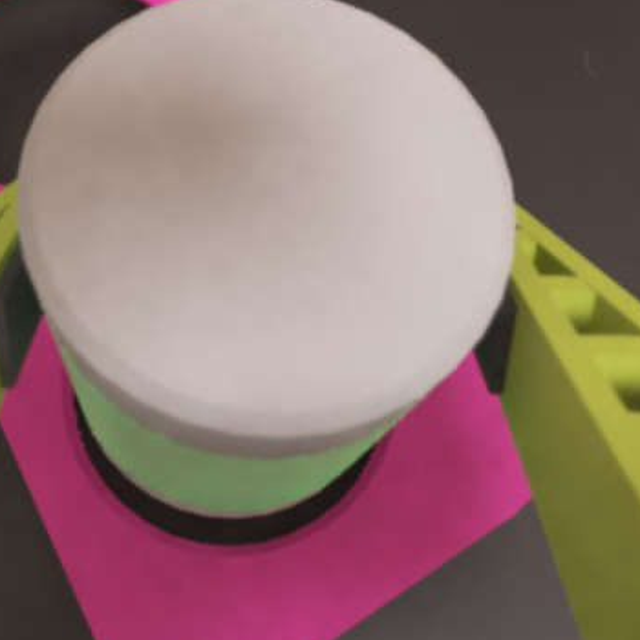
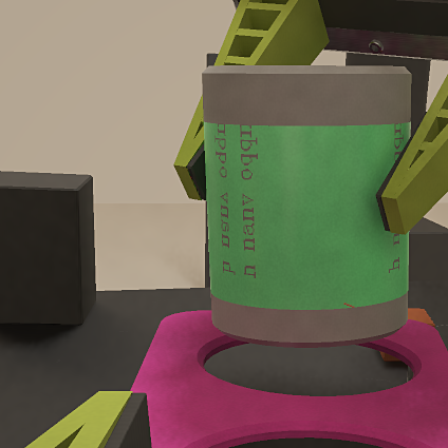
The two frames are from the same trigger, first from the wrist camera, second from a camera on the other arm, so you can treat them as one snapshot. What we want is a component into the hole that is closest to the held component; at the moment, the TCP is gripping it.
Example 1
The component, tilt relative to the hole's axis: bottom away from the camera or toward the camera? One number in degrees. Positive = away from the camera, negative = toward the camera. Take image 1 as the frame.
1
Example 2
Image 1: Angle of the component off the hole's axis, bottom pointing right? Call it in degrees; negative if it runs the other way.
-4
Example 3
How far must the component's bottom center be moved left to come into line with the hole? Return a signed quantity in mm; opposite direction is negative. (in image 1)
0.2
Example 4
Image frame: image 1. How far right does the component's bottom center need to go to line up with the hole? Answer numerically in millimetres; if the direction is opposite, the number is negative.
-0.2
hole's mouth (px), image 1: (230, 372)
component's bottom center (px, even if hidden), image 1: (230, 355)
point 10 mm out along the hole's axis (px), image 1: (229, 358)
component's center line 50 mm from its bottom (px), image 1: (253, 255)
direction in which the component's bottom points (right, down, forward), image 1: [-0.07, 0.48, 0.88]
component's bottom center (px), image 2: (310, 324)
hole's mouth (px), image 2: (310, 357)
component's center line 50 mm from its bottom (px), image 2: (308, 155)
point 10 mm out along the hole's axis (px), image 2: (311, 326)
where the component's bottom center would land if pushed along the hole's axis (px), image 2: (308, 358)
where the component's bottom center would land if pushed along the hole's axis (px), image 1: (231, 370)
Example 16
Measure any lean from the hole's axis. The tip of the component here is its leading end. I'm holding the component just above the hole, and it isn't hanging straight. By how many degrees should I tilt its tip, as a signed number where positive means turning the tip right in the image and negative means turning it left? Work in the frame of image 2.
-3°
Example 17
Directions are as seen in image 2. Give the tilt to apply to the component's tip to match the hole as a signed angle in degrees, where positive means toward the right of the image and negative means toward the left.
-3°
